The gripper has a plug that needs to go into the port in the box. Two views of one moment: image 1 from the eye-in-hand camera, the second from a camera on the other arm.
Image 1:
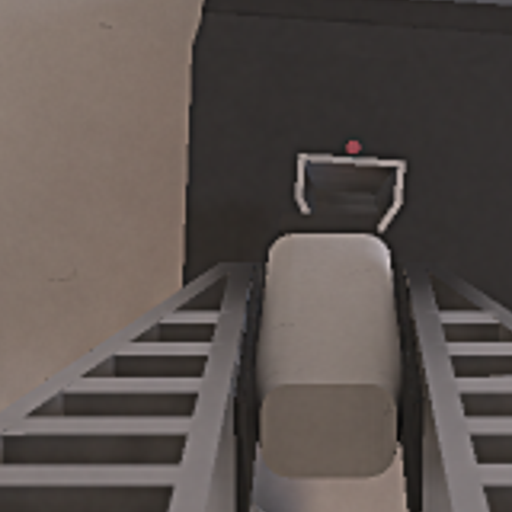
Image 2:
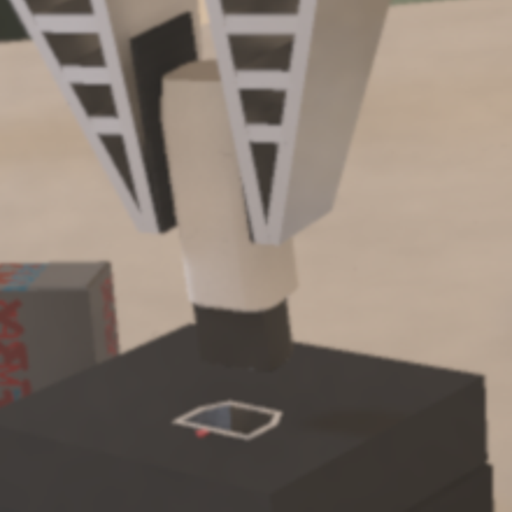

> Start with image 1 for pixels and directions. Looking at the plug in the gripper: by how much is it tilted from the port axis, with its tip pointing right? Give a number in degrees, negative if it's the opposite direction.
0

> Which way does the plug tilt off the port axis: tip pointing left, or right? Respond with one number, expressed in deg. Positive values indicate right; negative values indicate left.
0

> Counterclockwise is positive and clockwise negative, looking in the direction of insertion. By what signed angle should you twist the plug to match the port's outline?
-4°

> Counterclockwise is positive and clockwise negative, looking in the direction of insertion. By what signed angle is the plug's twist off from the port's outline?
+4°

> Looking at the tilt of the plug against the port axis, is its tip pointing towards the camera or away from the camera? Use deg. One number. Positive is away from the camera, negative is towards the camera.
5

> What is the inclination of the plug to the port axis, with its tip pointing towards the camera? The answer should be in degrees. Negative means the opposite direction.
-5

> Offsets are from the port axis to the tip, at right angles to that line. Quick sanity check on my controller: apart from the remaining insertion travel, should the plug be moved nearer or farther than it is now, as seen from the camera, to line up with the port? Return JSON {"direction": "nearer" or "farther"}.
{"direction": "nearer"}
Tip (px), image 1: (329, 243)
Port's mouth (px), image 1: (348, 194)
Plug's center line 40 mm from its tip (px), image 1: (328, 386)
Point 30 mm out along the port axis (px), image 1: (350, 297)
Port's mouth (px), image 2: (232, 418)
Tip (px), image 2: (252, 356)
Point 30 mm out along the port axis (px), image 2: (219, 246)
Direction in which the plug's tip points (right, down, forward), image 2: [0.19, 0.91, 0.36]
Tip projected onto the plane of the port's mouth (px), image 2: (256, 415)
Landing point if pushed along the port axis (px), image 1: (329, 210)
